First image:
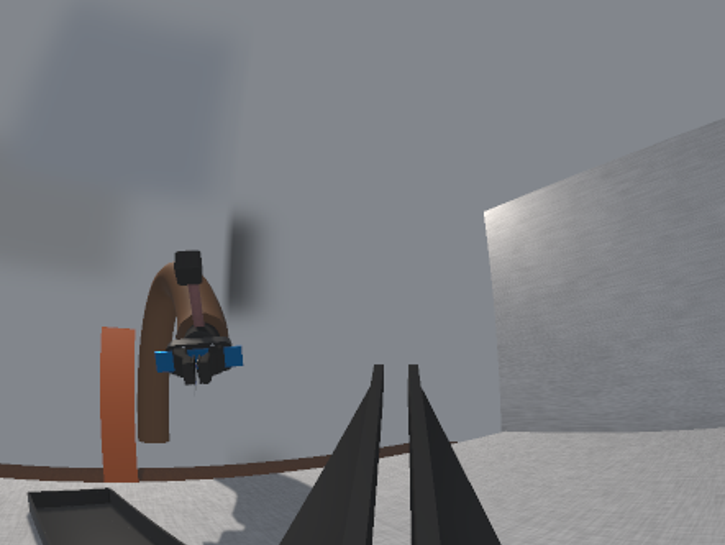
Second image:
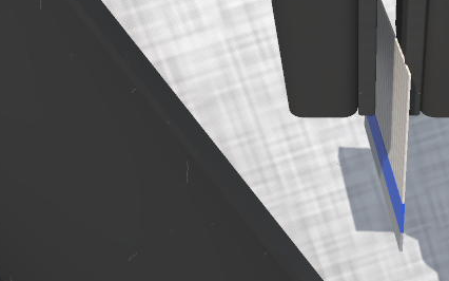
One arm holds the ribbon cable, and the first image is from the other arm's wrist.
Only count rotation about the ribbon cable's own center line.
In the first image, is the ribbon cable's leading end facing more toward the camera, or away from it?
toward
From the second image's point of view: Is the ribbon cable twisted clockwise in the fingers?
no
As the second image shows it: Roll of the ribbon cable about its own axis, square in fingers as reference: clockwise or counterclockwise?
counterclockwise
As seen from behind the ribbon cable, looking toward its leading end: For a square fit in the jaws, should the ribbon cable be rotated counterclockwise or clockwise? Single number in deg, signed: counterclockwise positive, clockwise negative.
-10
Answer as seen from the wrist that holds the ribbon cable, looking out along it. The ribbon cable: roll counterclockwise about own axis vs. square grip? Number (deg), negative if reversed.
10
